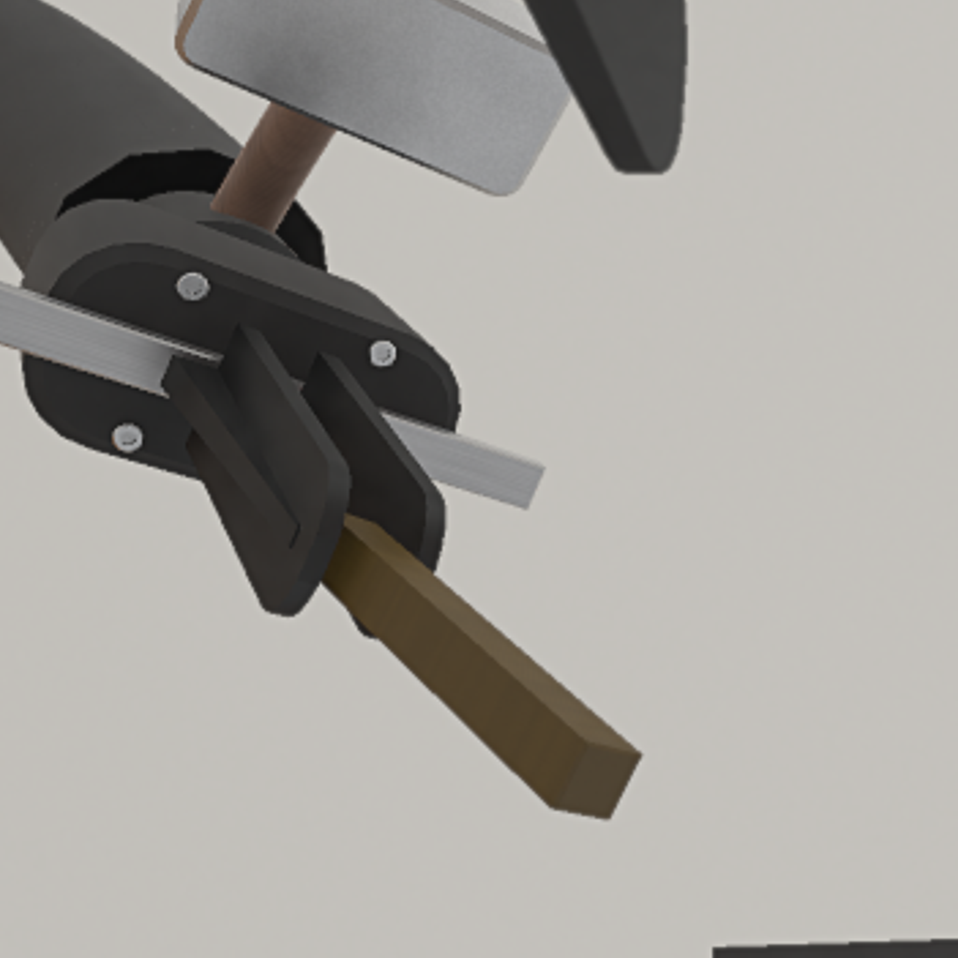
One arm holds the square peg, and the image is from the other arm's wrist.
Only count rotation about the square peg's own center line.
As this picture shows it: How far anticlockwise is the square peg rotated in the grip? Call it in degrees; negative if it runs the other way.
-4
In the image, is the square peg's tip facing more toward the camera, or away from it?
toward
